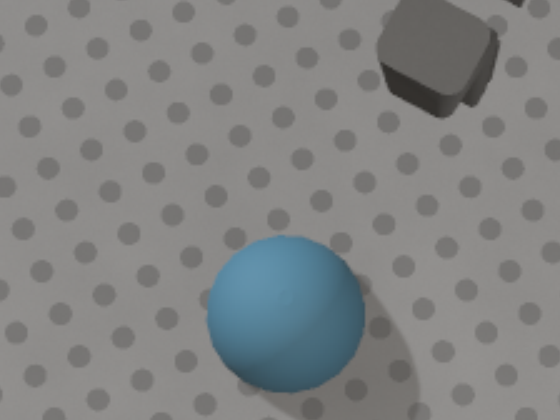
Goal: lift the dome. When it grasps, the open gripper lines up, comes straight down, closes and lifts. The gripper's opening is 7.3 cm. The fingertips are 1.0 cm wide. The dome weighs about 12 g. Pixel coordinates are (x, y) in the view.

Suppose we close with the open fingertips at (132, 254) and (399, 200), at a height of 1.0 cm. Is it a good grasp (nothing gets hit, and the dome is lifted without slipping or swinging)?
No.
